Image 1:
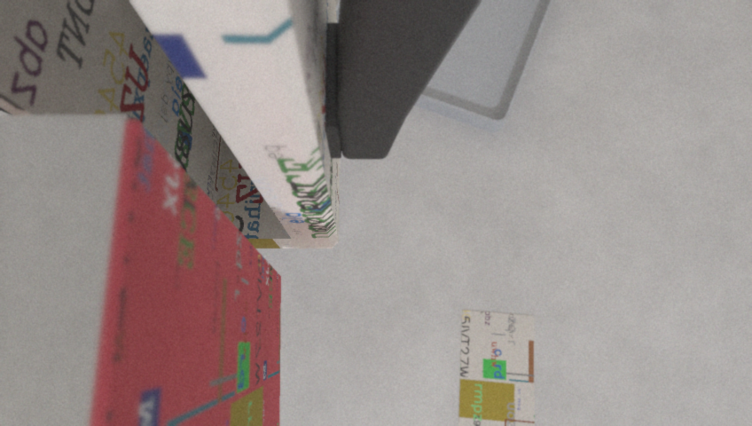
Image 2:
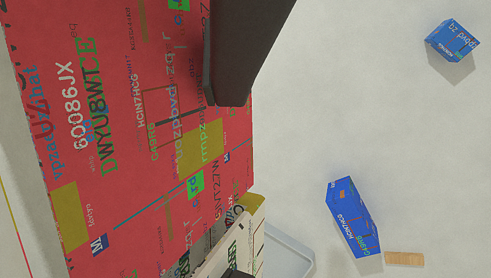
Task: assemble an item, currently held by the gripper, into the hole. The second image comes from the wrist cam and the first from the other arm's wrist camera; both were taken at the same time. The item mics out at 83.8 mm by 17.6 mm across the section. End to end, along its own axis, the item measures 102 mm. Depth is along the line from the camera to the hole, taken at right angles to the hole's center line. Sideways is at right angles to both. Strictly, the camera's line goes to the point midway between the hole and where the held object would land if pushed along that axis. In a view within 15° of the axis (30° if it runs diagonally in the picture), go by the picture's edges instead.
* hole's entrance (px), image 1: [189, 179]
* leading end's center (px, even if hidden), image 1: [194, 239]
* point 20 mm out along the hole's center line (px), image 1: [174, 308]
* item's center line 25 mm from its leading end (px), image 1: [184, 401]
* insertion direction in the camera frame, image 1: [-0.01, -0.96, 0.27]
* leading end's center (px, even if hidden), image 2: [181, 231]
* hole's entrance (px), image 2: [171, 260]
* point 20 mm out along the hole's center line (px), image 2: [167, 210]
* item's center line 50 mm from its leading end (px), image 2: [165, 89]
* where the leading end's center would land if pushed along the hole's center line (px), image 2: [182, 250]
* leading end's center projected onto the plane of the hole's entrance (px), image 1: [199, 191]
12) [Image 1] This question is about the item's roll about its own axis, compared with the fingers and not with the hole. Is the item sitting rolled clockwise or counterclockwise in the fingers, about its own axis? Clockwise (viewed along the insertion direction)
clockwise
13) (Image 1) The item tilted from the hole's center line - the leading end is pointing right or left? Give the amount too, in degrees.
left, 2 degrees
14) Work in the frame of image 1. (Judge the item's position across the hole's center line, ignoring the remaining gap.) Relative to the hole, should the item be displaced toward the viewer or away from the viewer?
Toward the viewer
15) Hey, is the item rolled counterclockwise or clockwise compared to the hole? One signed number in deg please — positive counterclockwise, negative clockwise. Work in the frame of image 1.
-2
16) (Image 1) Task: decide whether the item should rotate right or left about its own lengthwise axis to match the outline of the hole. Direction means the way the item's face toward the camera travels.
left
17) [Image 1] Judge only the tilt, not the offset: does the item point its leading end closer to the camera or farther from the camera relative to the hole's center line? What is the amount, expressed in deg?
farther, 1 degree
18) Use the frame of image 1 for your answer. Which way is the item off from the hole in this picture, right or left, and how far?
Right, 1.8 mm
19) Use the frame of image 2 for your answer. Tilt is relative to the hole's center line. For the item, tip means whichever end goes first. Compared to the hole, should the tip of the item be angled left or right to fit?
Left.
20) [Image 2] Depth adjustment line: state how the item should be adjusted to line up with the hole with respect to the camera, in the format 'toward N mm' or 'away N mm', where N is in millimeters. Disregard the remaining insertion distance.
toward 4.2 mm
